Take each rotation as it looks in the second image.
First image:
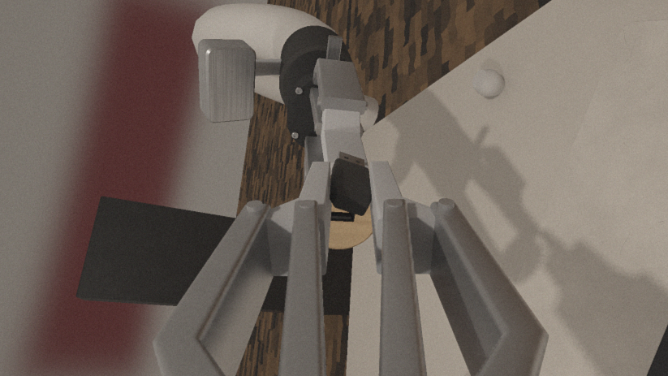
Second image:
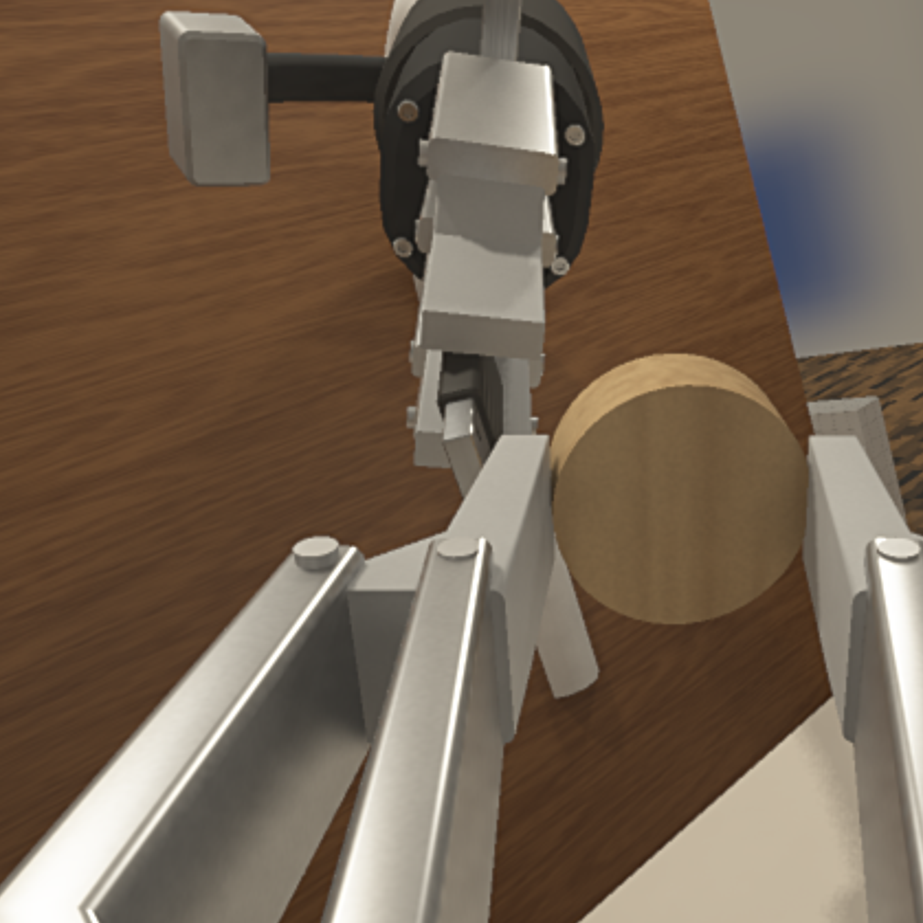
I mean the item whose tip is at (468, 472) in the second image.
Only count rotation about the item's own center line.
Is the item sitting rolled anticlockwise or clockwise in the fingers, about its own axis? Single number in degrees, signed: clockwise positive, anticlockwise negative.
-20
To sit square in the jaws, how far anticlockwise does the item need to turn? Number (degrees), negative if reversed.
-20
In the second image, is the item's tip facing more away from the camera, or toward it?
toward
